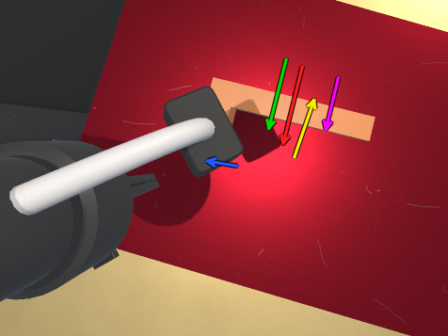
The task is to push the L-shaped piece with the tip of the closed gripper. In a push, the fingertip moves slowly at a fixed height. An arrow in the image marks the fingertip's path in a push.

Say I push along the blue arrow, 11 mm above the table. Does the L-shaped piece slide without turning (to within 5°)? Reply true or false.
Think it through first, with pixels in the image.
The push goes from (237, 165) to (207, 161).
In the image, it goes mostly left.
The center of mass is at (271, 116).
The push's line passes below the center of mass.
Pushing left, below the center of mass, turns it clockwise.
Answer: false
